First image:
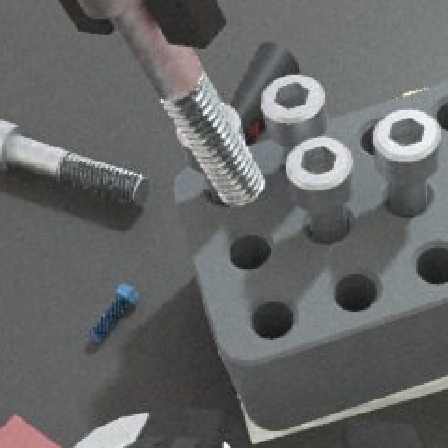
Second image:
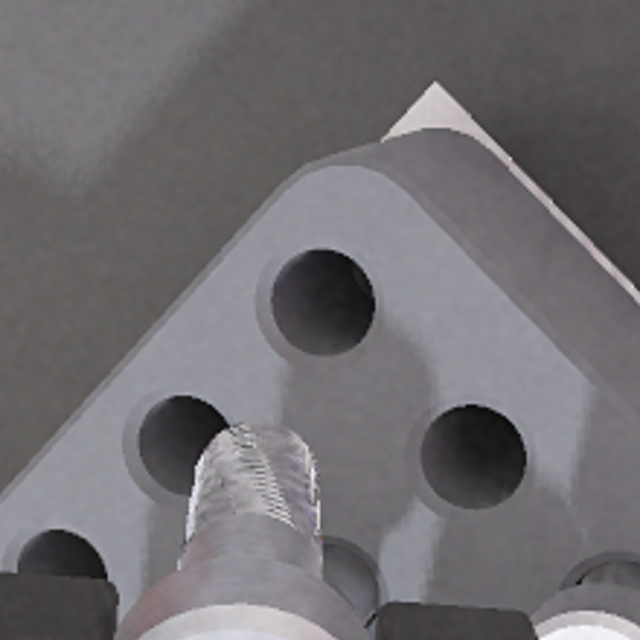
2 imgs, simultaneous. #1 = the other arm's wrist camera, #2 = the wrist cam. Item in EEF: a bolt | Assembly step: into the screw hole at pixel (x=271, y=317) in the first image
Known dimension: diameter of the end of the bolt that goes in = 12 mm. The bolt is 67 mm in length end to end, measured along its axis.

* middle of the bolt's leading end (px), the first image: (243, 190)
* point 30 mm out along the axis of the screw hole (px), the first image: (253, 258)
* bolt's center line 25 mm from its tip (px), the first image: (197, 111)
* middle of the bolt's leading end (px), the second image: (258, 477)
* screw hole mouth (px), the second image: (319, 305)
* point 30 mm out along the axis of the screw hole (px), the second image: (239, 350)
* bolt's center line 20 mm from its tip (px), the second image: (253, 535)
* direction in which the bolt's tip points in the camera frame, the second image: [-0.01, -0.31, 0.95]
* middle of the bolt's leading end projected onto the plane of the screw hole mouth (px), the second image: (367, 390)
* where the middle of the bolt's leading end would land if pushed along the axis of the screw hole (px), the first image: (271, 283)
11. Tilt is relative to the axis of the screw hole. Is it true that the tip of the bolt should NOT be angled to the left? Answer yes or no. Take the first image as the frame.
no
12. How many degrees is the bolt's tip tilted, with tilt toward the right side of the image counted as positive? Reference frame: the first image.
12°
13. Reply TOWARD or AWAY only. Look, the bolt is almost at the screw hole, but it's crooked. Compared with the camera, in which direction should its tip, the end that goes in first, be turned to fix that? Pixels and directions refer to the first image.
AWAY
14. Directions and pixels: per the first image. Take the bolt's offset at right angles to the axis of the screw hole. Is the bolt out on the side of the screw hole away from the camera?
Yes
